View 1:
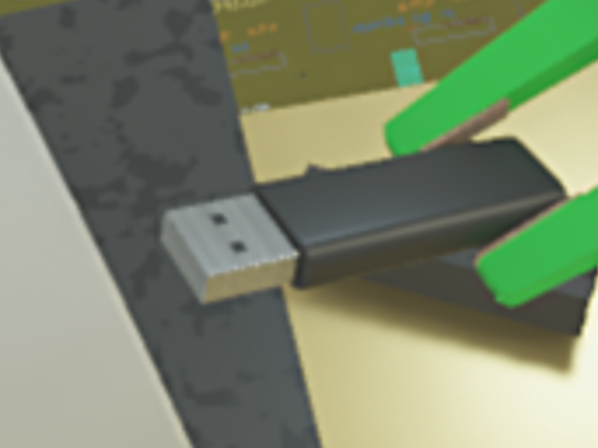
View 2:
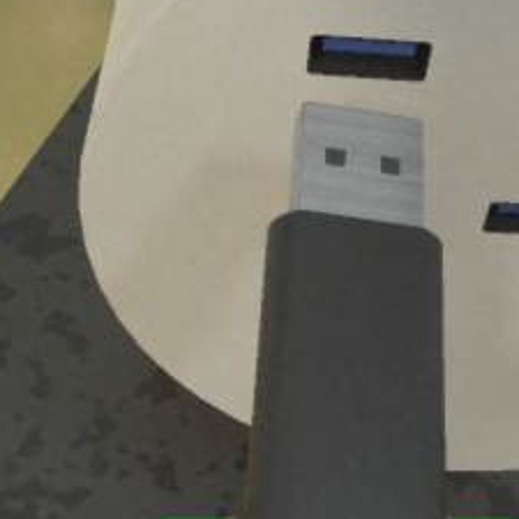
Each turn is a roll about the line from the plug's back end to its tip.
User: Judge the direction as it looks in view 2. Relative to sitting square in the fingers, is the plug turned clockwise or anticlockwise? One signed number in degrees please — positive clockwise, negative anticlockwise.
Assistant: 11

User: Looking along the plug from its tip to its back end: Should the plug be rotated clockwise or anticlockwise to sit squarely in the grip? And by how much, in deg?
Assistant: 11 degrees clockwise

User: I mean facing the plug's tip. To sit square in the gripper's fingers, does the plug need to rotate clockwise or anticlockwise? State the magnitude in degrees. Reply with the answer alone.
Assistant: 11 degrees clockwise

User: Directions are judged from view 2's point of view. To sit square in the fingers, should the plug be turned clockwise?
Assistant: no
